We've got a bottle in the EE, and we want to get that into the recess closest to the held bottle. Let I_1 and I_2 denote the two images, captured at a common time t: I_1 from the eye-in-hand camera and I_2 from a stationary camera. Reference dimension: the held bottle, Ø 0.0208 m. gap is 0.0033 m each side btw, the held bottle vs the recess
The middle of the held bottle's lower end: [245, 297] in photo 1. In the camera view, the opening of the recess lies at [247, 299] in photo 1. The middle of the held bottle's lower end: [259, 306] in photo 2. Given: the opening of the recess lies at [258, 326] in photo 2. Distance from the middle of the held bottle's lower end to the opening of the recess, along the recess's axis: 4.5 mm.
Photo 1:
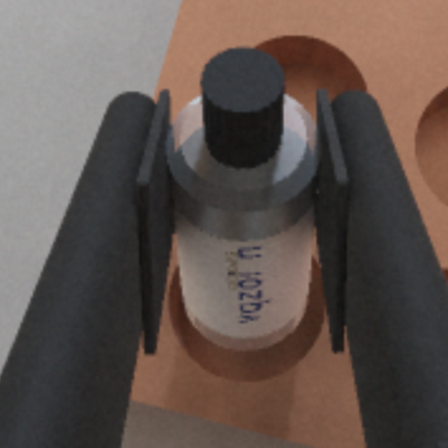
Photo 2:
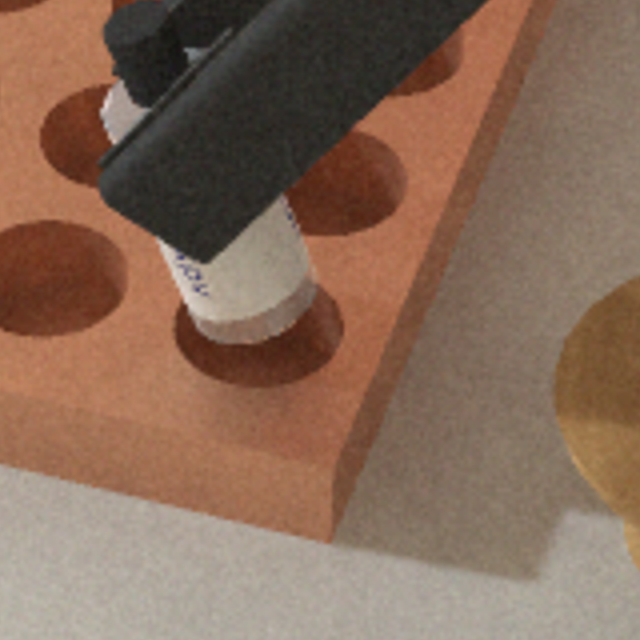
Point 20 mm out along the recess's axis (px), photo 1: [241, 281]
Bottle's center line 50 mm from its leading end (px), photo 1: [243, 116]
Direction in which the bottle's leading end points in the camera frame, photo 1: [-0.01, 0.63, 0.78]
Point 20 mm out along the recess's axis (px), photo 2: [259, 233]
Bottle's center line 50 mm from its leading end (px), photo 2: [152, 62]
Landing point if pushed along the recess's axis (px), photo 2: [259, 326]
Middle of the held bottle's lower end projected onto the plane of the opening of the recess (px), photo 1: [246, 300]
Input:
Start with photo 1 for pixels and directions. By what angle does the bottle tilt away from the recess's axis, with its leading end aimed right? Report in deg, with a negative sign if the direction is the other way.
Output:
-2
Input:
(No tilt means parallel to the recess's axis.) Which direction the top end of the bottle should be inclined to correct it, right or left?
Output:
It should be inclined to the left.
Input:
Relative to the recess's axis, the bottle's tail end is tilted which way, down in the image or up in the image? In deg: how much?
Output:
Up, 19°
